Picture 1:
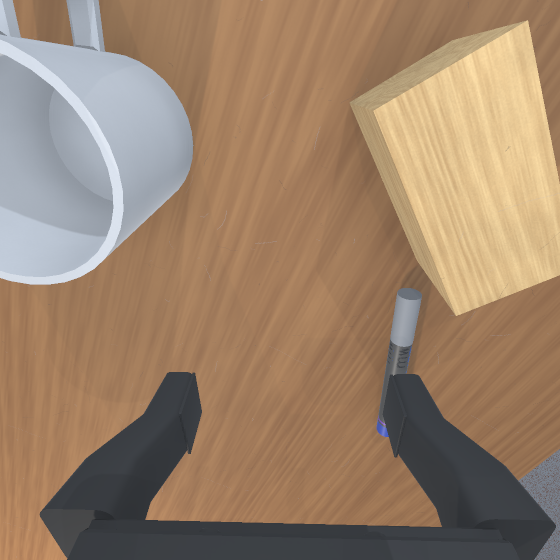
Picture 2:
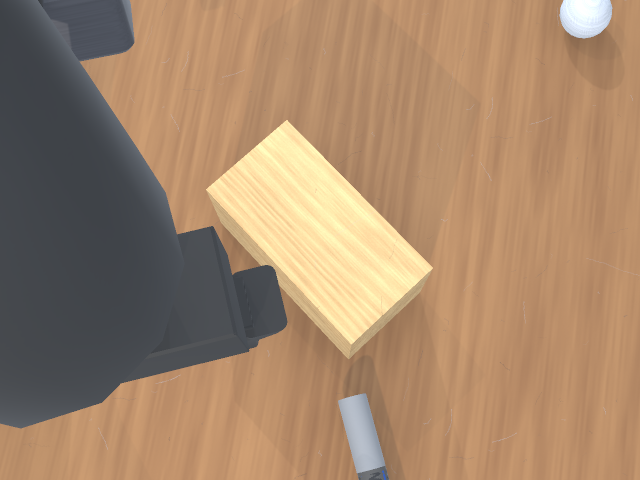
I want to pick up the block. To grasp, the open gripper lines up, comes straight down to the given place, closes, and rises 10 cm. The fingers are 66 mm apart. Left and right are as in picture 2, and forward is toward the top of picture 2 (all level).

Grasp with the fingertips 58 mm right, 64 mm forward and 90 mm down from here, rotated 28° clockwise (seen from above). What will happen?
A finger hits the block on the way in.
